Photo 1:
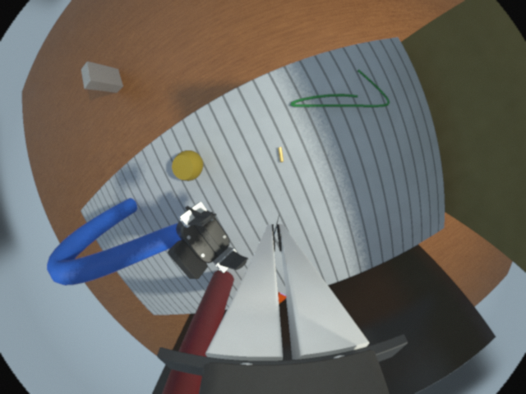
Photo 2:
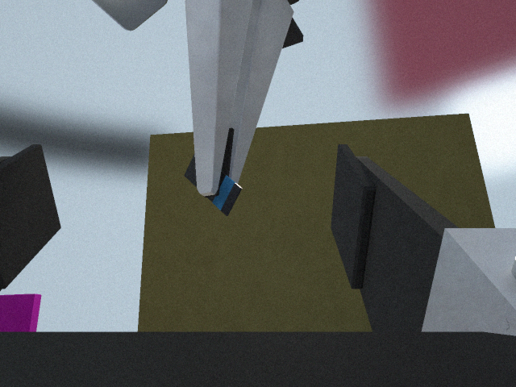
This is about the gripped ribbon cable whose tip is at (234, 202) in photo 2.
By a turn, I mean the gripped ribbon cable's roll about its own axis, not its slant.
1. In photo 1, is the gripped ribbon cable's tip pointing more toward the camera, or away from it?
Away

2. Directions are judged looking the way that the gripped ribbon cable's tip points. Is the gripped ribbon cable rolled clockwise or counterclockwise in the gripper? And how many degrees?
16° clockwise

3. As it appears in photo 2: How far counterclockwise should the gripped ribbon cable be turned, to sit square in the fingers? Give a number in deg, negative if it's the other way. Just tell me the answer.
-16

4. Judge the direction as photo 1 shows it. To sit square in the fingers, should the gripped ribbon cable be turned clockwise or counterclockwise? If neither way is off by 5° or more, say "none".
Counterclockwise
